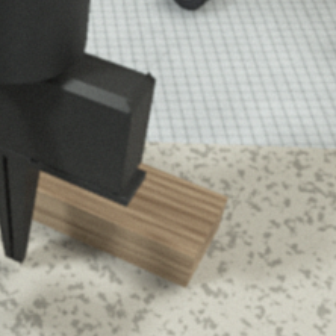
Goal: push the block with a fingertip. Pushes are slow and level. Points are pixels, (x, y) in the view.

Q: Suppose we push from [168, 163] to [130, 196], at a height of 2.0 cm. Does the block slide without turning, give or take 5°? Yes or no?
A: Yes
